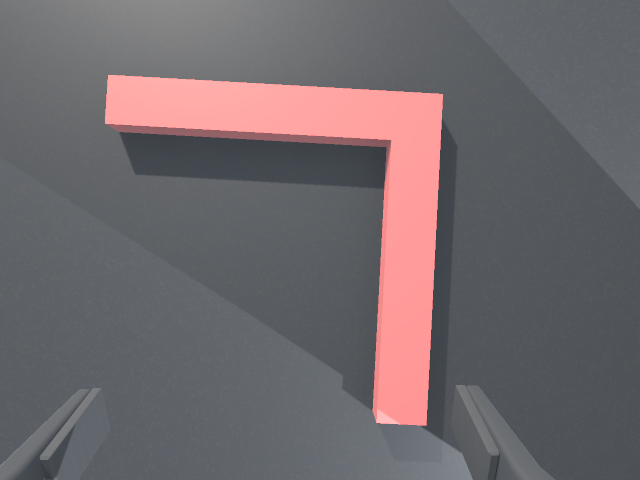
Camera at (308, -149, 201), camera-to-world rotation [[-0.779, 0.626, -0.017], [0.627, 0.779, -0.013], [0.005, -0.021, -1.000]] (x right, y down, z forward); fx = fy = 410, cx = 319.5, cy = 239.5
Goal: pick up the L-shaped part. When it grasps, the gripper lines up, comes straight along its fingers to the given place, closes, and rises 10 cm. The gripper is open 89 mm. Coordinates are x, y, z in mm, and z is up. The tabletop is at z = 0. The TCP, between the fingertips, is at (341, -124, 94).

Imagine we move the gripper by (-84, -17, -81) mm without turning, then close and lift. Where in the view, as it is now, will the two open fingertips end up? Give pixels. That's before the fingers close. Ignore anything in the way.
(318, 194) and (511, 193)

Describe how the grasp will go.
It's held firmly, and lifts cleanly.

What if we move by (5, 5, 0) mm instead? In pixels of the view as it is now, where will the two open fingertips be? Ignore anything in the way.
(101, 435) and (447, 431)
